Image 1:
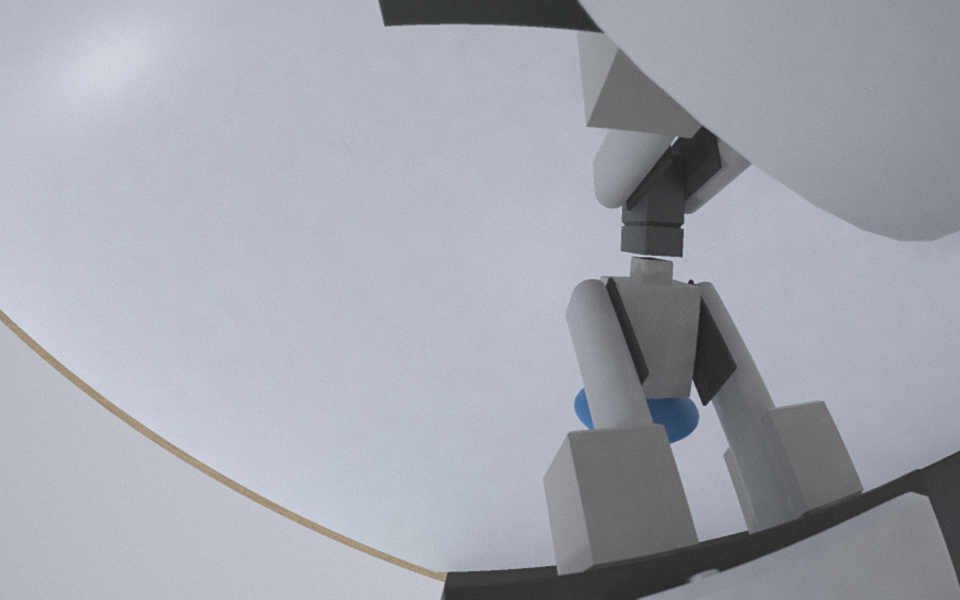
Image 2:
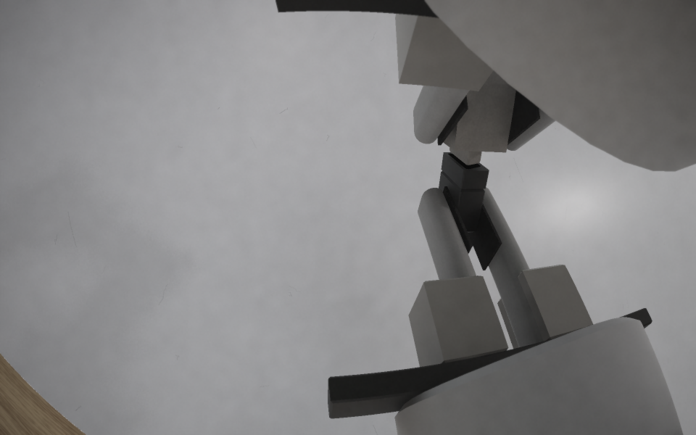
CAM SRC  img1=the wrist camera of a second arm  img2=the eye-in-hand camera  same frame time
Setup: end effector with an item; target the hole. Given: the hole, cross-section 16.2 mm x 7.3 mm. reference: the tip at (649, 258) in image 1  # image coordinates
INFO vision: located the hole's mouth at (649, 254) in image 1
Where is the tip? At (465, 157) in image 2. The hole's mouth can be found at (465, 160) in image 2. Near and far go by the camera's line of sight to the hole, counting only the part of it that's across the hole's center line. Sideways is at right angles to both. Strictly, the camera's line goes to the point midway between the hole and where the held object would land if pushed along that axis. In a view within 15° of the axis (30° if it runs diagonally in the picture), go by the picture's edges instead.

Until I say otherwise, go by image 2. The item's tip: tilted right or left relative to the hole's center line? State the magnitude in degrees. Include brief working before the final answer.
Tip at (465, 157)
20 mm back along its center line: (473, 100)
If it were straight, that would be at (473, 100)
The difference has a component of 0.3 px left
At about 3.01 px/mm, that's 0.3 / 3.01 = 0.1 mm
Its rear end leans asin(0.1 / 20) = 0° that way
Answer: 0 degrees
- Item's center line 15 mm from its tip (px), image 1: (645, 319)
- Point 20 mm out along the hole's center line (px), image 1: (644, 335)
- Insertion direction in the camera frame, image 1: [0.02, -0.99, -0.15]
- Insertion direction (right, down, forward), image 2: [-0.02, 0.88, 0.48]
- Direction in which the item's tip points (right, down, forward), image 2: [-0.02, 0.88, 0.47]
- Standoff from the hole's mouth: 1.1 mm
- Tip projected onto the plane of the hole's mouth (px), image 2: (465, 160)
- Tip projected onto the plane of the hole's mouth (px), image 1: (649, 254)
